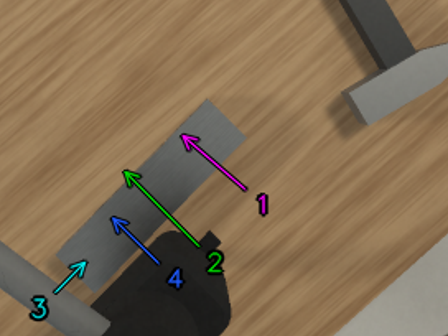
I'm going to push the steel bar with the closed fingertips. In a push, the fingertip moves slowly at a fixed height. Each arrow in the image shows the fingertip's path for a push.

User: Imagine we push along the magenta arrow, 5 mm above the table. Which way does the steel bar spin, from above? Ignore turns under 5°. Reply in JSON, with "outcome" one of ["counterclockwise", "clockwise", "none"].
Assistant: {"outcome": "counterclockwise"}
